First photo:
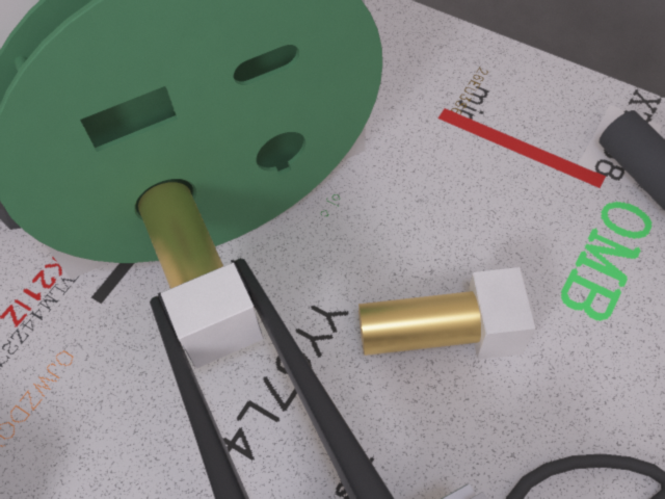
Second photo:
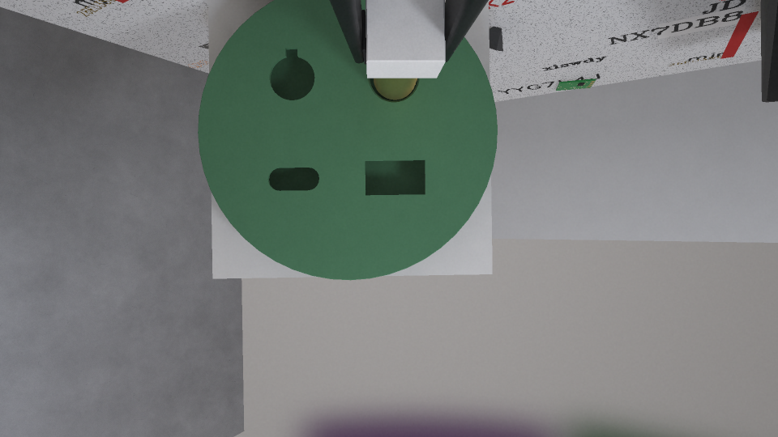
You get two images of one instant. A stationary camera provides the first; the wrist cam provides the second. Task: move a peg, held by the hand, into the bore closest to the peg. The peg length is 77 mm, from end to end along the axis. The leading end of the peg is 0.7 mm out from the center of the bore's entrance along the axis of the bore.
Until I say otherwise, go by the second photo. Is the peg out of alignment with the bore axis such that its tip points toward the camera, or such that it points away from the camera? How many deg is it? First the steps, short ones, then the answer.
Tip at (394, 78)
50 mm back along its center line: (400, 46)
If it were straight, that would be at (397, 42)
The difference has a component of 3.7 px toward the camera
At about 2.18 px/mm, that's 3.7 / 2.18 = 1.7 mm
Its back end leans asin(1.7 / 50) = 2° that way, so its tip points away from the camera
Answer: Away, 2°
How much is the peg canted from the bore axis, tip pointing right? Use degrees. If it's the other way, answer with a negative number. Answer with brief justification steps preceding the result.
Tip at (394, 78)
50 mm back along its center line: (400, 46)
If it were straight, that would be at (397, 42)
The difference has a component of 3.8 px right
At about 2.18 px/mm, that's 3.8 / 2.18 = 1.7 mm
Its back end leans asin(1.7 / 50) = 2° that way, so its tip points left
Answer: -2
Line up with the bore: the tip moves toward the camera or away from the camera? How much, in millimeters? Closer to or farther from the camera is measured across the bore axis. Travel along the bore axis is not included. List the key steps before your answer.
The second photo: tip at (394, 78), bore at (393, 76)
The first photo: tip at (164, 201), bore at (166, 201)
Let g be the gap along the axis, d the offset away from the second photo's camera, and s the offset to the right in the second photo
s ≈ 0.6 mm
In the second photo it looks -0.9 mm out along the axis: 0.32 g + 0.95 d = -0.9
In the first photo it looks -0.2 mm out along the axis: 0.81 g + 0.59 d - 0.06 s = -0.2
Solving: g = 0.6 mm, d = -1.2 mm
Answer: Away, 1.2 mm
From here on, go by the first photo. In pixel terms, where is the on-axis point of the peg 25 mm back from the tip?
(182, 242)
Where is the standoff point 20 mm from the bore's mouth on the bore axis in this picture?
(181, 233)
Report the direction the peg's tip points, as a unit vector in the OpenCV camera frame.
[-0.42, -0.76, 0.48]
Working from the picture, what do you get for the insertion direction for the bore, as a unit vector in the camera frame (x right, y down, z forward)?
[-0.45, -0.77, 0.45]
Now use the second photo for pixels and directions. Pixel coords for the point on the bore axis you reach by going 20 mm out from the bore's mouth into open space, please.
(394, 64)
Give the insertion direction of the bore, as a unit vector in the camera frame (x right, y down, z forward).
[-0.01, 0.00, 1.00]
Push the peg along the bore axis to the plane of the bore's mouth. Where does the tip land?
(394, 78)
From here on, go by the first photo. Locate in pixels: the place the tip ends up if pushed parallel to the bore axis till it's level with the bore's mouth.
(164, 199)
